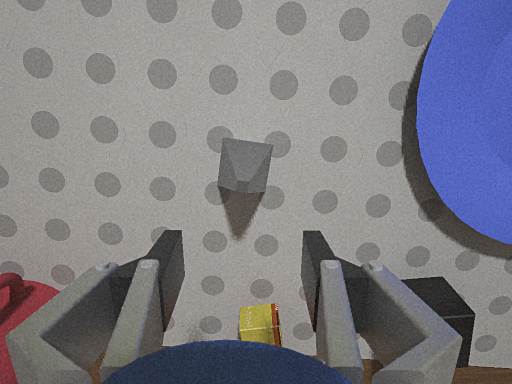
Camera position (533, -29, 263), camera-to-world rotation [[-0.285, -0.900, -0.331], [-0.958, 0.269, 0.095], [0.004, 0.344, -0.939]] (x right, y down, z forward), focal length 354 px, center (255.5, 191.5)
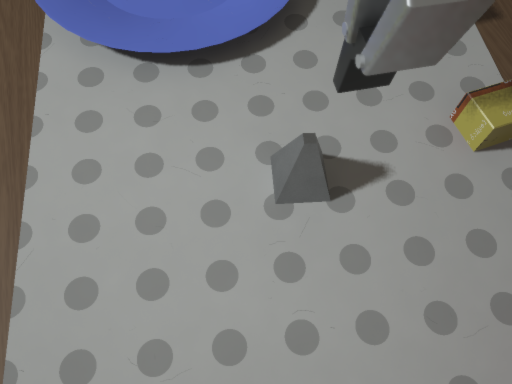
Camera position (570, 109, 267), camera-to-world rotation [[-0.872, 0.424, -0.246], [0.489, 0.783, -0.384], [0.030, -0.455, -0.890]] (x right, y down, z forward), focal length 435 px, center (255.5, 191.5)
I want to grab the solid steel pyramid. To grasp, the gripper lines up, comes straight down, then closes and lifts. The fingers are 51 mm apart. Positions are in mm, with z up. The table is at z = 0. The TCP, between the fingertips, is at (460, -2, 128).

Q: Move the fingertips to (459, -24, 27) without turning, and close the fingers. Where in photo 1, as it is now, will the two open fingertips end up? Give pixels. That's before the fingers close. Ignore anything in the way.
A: (241, 172) and (314, 172)

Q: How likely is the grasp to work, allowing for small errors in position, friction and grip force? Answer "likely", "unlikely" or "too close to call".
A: unlikely

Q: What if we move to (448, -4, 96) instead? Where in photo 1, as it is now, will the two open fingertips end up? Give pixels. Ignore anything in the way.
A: (206, 241) and (303, 241)

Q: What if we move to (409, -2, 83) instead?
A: (227, 286) and (312, 286)
